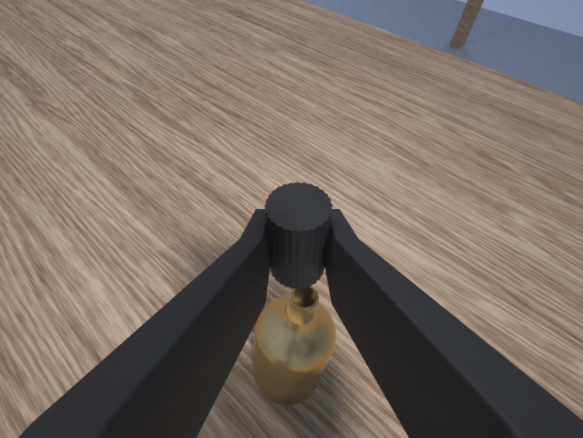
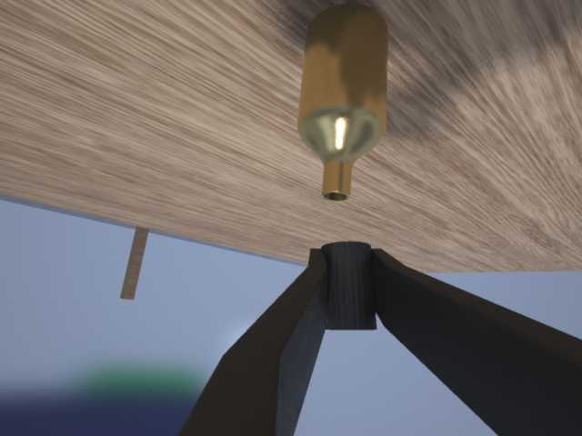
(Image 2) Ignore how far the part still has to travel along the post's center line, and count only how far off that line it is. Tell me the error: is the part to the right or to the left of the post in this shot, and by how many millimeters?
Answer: To the right, 4.7 millimeters

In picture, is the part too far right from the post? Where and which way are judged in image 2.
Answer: Yes

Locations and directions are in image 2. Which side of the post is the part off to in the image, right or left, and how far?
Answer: Right, 4.7 mm

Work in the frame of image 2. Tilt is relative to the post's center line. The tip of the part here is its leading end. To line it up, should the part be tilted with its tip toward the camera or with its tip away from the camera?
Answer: Tilt it 2° with its tip toward the camera.

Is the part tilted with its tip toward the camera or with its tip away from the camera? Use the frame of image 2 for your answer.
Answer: It's tilted 2° with its tip away from the camera.

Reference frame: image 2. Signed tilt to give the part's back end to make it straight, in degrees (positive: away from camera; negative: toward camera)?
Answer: +2°

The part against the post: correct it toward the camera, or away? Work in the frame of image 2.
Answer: toward the camera

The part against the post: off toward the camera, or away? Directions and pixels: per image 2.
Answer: away

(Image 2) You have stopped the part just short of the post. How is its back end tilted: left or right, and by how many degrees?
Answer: Right, 6°

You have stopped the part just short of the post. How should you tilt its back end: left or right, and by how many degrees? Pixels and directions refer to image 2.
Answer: Left, 6°

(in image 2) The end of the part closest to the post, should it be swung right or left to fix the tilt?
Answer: It should be swung right.
